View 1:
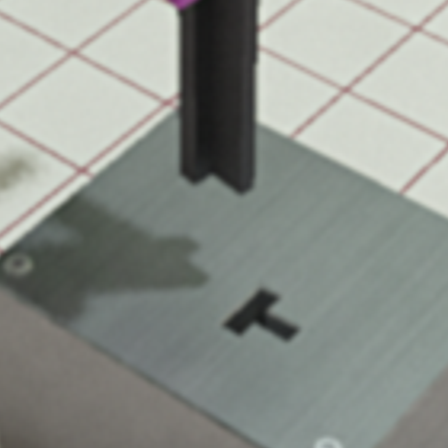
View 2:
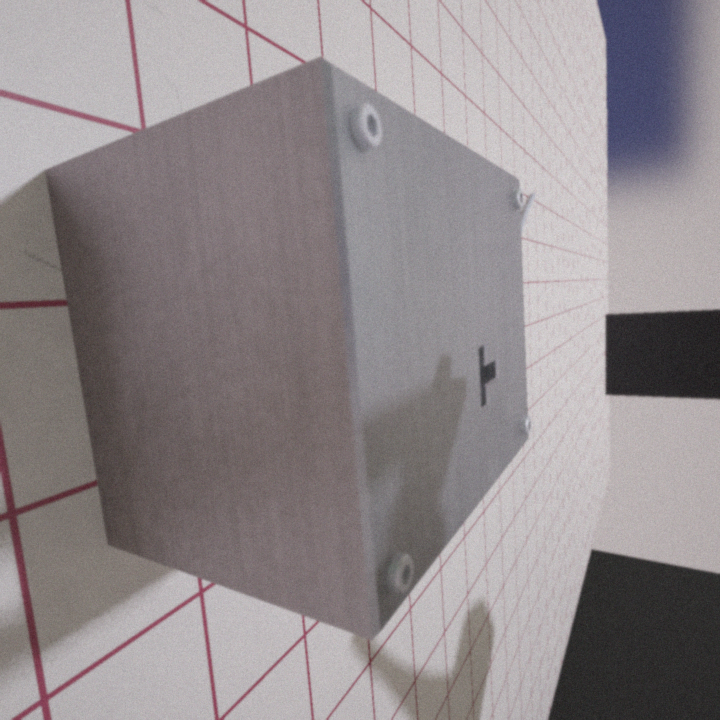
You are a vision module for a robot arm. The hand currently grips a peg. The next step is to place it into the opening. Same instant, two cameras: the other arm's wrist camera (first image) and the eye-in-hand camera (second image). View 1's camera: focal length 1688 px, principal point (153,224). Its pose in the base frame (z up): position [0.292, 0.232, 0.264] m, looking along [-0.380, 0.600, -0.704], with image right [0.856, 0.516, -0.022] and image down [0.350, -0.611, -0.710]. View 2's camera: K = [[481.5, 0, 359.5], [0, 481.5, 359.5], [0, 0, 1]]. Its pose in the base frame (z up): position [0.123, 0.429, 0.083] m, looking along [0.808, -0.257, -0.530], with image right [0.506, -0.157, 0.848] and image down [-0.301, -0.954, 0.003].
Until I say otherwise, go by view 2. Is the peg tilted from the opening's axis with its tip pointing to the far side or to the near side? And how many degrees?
0 degrees

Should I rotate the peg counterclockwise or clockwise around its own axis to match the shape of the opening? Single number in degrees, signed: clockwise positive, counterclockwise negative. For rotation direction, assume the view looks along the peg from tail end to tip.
-9

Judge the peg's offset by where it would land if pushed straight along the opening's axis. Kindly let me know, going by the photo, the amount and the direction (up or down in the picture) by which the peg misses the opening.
Up, 3.2 mm

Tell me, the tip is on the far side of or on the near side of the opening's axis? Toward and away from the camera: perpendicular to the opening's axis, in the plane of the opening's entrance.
Near side

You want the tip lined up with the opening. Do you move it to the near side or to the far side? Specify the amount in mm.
Far side, 14.0 mm
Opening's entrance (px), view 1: (267,319)
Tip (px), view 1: (225,175)
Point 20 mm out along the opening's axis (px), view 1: (270,234)
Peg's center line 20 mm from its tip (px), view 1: (226,81)
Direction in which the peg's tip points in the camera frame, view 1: [0.02, 0.71, 0.70]
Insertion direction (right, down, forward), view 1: [0.02, 0.71, 0.70]
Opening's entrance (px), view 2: (489,373)
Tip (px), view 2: (608,354)
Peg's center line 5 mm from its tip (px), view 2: (650,354)
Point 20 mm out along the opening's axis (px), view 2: (610,376)
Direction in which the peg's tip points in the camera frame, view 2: [-0.85, 0.00, 0.53]
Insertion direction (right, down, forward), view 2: [-0.85, 0.00, 0.53]
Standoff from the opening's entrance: 20.9 mm
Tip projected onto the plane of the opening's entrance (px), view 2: (463,355)
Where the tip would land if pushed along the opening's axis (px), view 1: (224,264)

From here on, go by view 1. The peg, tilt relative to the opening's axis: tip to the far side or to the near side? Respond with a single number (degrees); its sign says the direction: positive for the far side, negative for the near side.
0
